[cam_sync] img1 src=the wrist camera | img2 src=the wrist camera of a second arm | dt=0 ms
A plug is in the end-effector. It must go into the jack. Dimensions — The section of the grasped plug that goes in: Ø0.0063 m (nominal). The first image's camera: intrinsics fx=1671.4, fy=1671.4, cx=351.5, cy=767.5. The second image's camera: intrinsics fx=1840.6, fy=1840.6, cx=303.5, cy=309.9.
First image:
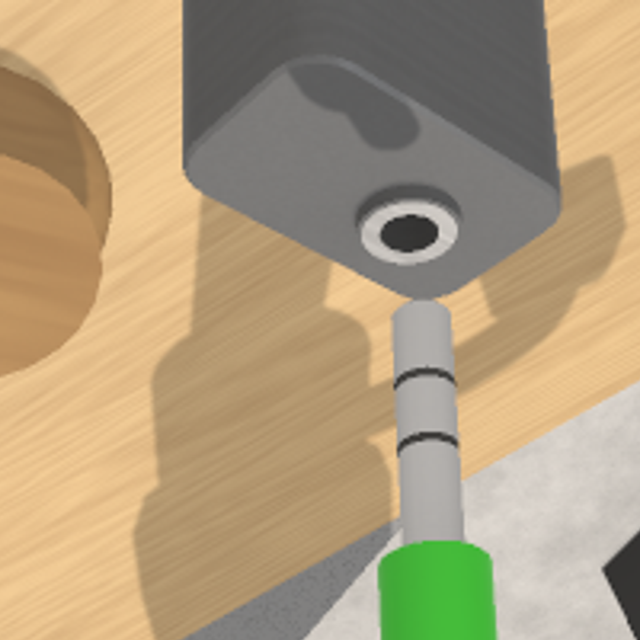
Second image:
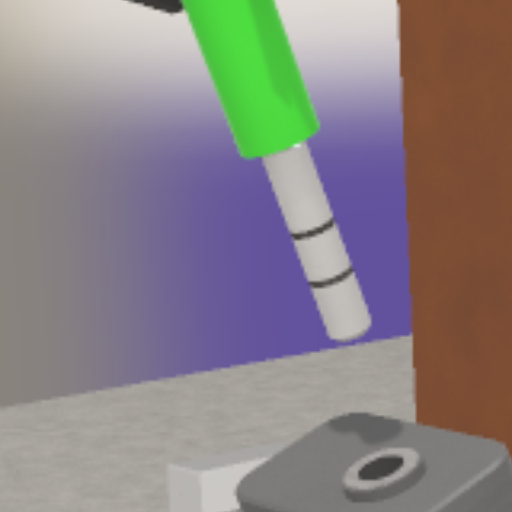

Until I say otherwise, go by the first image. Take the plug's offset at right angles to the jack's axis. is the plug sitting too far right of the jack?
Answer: yes
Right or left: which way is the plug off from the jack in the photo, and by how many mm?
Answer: Right, 0.8 mm
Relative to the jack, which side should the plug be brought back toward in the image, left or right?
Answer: Left
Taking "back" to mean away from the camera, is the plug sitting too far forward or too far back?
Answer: too far forward
